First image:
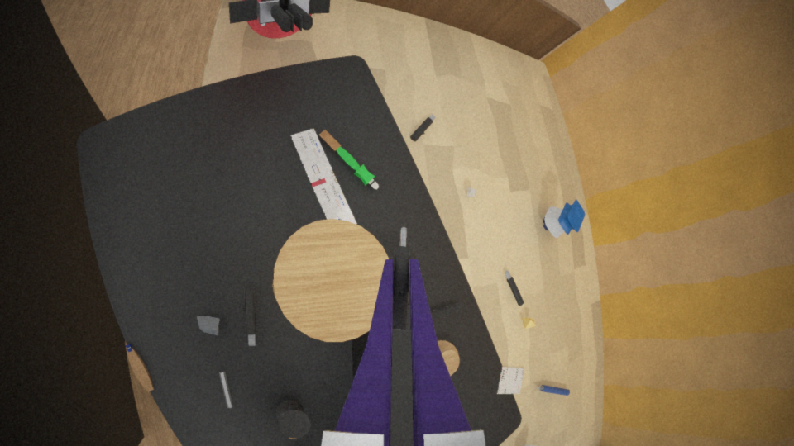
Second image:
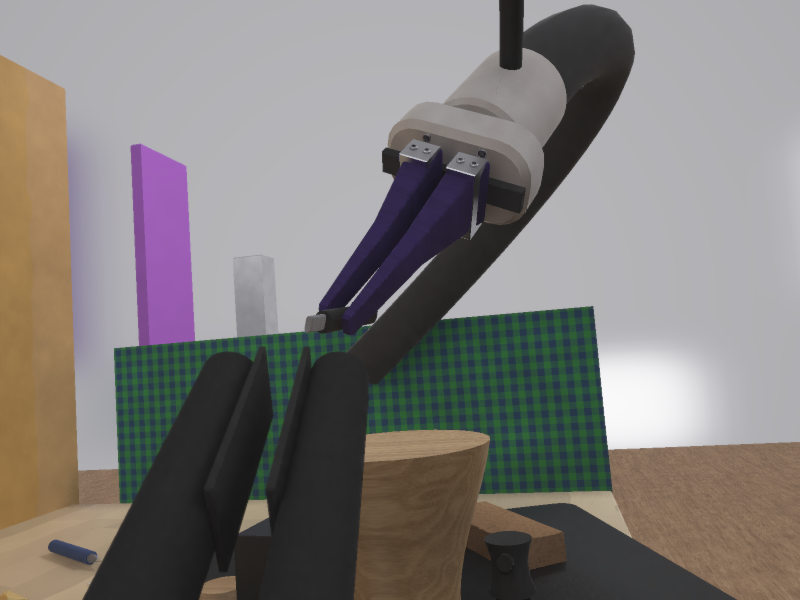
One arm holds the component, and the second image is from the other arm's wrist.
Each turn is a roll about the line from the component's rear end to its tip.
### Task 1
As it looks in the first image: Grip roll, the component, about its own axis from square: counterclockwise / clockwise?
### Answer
Clockwise

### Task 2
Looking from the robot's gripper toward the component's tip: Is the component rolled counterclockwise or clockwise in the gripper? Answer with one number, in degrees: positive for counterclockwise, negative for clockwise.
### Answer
-6
